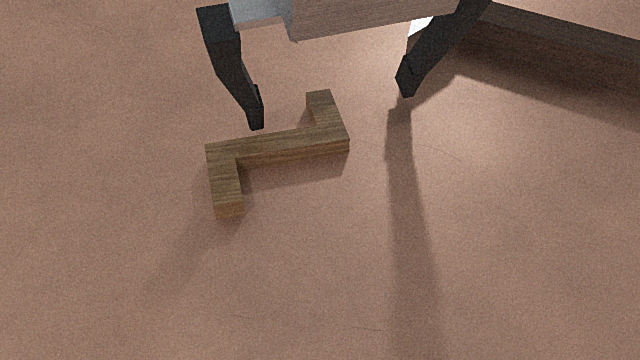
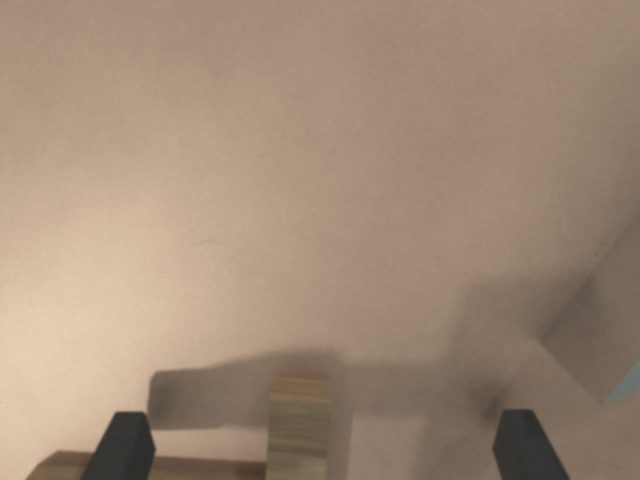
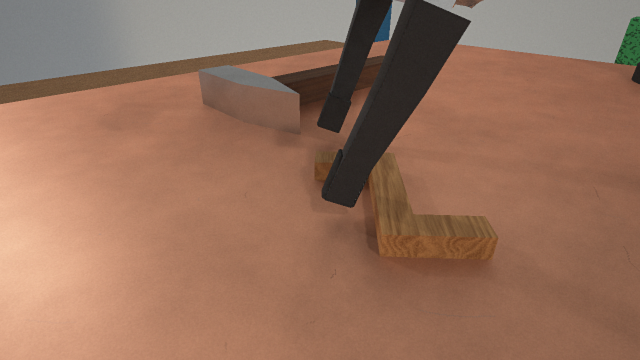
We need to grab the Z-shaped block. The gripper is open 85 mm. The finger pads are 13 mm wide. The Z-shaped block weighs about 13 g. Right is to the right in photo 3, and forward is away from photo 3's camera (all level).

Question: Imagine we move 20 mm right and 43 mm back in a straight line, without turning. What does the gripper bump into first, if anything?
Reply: The Z-shaped block
